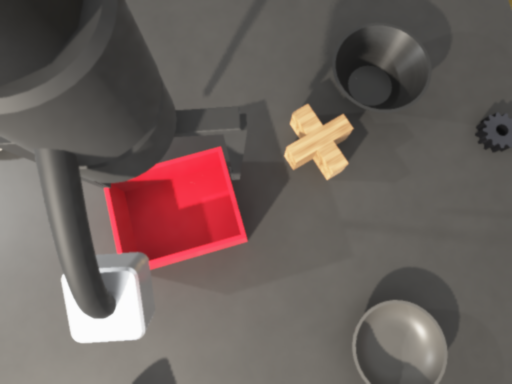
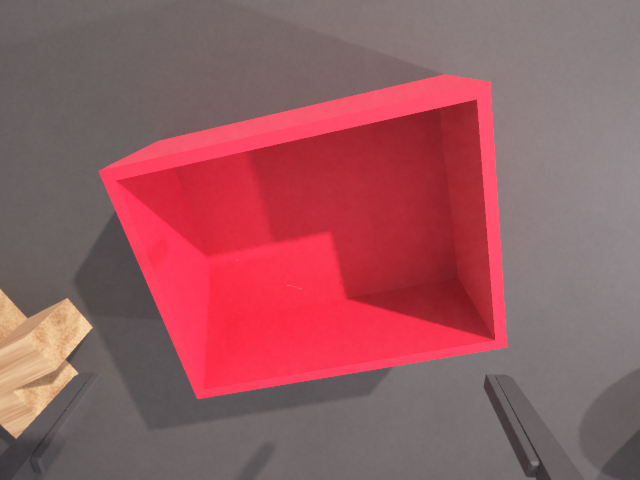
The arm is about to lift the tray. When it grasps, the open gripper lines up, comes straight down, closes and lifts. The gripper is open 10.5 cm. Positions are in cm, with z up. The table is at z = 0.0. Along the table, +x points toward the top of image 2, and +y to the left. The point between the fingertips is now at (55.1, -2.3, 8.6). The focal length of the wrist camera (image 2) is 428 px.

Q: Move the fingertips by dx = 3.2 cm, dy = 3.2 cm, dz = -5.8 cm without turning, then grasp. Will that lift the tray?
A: Yes

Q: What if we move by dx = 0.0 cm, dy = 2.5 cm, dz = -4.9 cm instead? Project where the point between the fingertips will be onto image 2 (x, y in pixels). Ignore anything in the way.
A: (236, 289)

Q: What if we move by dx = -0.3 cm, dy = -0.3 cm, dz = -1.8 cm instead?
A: (307, 347)
